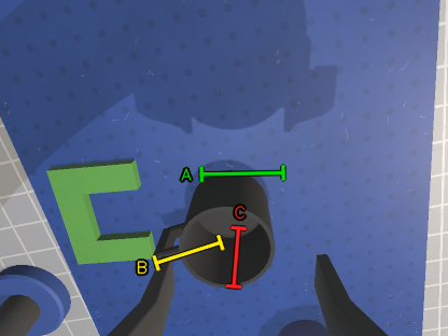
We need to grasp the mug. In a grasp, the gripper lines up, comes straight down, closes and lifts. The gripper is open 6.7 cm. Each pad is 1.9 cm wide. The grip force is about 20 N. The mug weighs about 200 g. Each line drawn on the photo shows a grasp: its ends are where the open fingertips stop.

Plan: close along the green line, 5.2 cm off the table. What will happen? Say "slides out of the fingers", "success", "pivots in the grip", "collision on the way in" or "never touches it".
never touches it
